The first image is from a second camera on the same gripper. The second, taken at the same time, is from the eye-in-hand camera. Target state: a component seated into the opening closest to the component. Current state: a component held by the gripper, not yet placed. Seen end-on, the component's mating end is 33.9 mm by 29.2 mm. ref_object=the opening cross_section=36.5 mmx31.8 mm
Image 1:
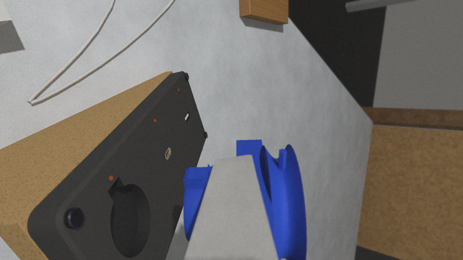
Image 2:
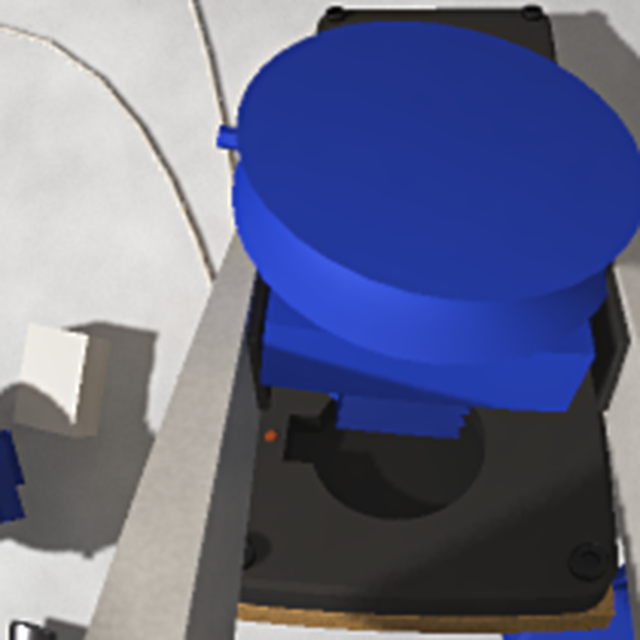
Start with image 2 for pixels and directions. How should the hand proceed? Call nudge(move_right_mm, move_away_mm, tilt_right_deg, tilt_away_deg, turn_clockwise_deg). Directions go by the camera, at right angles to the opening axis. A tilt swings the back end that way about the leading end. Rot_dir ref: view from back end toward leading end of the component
nudge(-0.4, -2.8, -12, -2, 2)
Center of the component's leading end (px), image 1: (190, 207)
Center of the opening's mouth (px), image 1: (132, 219)
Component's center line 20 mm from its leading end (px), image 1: (235, 206)
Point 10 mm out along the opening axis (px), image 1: (153, 216)
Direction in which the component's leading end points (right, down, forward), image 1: [-1.00, 0.03, 0.04]
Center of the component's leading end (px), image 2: (392, 349)
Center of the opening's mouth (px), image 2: (398, 442)
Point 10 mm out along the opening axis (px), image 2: (395, 416)
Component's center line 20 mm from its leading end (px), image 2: (413, 267)
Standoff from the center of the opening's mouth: 26.8 mm
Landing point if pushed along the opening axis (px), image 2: (399, 429)
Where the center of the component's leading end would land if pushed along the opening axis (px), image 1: (135, 214)

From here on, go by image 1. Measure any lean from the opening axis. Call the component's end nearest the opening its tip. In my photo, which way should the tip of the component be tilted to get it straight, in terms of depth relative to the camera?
Away from the camera

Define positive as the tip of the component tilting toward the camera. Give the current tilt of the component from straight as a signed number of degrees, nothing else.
10
